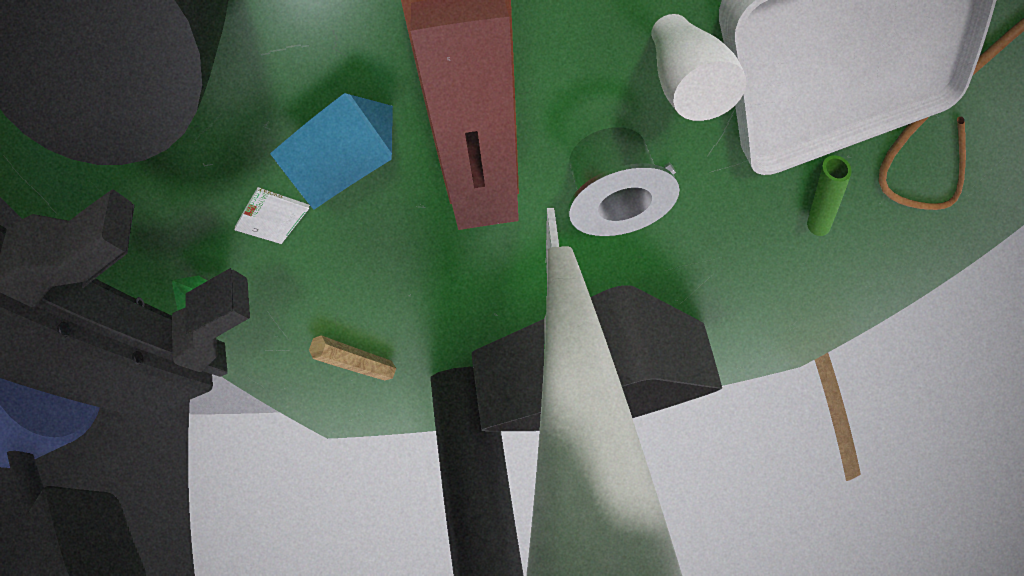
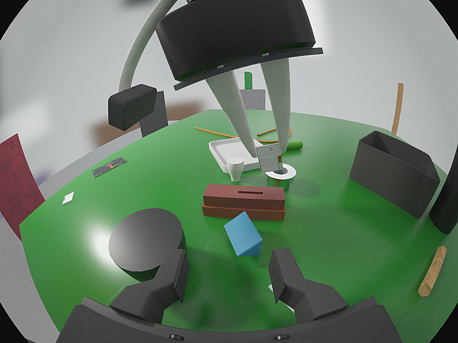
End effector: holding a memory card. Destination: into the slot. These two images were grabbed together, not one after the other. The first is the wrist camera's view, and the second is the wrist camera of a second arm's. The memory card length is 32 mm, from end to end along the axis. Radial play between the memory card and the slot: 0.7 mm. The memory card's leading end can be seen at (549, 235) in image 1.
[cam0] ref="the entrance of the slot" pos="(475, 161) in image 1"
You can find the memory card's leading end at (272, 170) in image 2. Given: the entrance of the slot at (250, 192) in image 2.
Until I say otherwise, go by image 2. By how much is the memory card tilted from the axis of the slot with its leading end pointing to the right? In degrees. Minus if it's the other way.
14.0
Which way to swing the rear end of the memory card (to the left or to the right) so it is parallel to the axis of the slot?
right
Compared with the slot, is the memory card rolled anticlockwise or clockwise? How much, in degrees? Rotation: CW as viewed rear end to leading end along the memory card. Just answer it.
1.3° clockwise
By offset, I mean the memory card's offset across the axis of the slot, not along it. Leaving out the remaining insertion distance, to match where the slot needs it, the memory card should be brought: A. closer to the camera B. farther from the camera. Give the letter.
A
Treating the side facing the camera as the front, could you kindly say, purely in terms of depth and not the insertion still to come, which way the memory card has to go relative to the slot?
Toward the front
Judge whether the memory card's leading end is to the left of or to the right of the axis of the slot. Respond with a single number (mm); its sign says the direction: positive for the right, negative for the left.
22
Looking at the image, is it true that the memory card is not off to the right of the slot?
No
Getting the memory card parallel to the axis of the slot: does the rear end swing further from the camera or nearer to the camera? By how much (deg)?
7.5° further
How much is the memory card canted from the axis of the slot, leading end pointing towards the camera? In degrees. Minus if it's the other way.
-7.5
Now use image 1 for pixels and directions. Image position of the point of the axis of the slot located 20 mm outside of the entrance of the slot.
(483, 215)
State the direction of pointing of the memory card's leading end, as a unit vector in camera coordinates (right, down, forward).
[-0.02, -0.77, 0.64]
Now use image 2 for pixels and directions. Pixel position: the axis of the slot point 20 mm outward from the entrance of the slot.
(251, 176)
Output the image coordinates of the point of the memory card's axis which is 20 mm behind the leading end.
(269, 155)
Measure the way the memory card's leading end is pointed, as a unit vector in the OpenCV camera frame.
[0.30, 0.79, 0.54]
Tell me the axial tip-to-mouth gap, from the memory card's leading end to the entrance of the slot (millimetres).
16
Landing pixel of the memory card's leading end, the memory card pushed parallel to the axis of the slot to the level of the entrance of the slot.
(271, 182)
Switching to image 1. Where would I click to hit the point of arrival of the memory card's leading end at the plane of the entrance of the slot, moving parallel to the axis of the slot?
(540, 197)
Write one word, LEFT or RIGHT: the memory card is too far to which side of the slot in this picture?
RIGHT
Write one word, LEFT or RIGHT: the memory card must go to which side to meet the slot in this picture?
LEFT
